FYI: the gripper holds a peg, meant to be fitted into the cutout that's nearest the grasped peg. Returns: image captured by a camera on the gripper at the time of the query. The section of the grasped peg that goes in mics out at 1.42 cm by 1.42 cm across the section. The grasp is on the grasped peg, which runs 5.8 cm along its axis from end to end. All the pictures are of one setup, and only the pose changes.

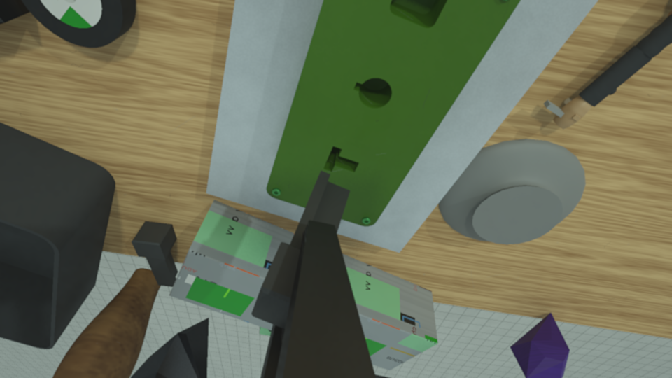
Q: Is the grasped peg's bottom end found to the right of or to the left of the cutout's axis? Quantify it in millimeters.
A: left, 2.8 mm
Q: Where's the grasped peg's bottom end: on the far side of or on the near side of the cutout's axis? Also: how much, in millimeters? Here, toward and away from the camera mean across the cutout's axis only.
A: near side, 4.3 mm
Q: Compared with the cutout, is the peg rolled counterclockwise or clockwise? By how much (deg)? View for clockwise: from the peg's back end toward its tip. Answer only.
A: counterclockwise, 1°
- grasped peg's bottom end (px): (332, 187)
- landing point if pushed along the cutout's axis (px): (337, 154)
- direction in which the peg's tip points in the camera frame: [0.24, -0.67, 0.70]
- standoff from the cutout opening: 22.7 mm

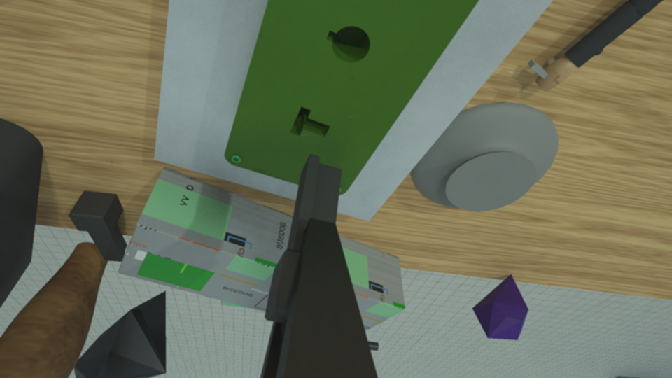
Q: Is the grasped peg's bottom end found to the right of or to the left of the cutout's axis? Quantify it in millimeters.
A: right, 5.6 mm
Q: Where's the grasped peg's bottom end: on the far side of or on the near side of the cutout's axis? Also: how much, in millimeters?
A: far side, 5.5 mm
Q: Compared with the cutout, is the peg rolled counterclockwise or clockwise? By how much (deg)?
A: counterclockwise, 5°
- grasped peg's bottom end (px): (322, 167)
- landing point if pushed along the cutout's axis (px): (324, 137)
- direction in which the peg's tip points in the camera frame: [0.10, -0.84, 0.53]
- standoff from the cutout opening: 18.4 mm
